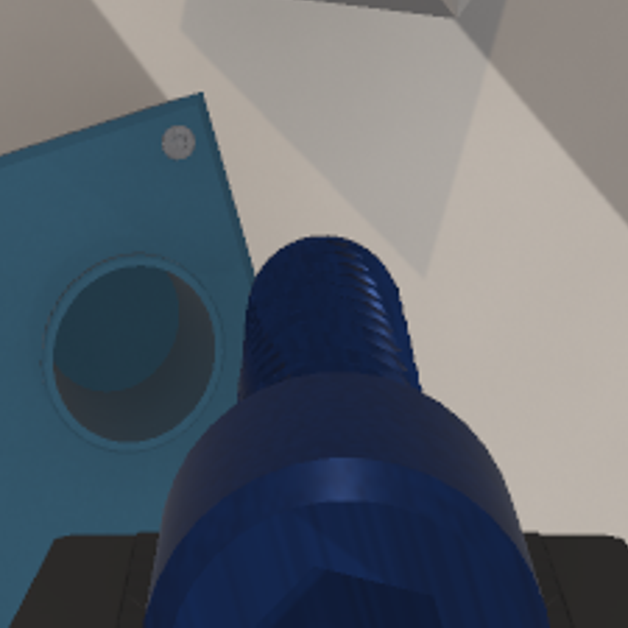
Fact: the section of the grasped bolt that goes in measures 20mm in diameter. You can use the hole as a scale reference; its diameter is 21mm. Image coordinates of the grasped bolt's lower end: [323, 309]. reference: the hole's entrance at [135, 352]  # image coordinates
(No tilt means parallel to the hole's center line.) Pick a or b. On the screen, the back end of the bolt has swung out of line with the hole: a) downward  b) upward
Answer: a
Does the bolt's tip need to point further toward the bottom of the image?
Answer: Yes
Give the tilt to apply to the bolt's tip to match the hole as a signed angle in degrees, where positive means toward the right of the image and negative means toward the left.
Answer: -12°
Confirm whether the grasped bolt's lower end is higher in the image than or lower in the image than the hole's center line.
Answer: higher
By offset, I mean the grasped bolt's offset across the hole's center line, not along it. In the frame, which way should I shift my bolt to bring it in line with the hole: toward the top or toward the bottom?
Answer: bottom
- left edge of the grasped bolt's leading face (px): [251, 305]
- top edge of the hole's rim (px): [138, 265]
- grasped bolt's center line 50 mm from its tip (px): [339, 561]
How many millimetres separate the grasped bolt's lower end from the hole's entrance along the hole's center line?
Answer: Hard to tell when looking along the axis: roughly 0 to 16 mm. A look from the side would help.
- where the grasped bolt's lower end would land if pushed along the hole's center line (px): [303, 299]
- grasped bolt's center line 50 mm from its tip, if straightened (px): [466, 381]
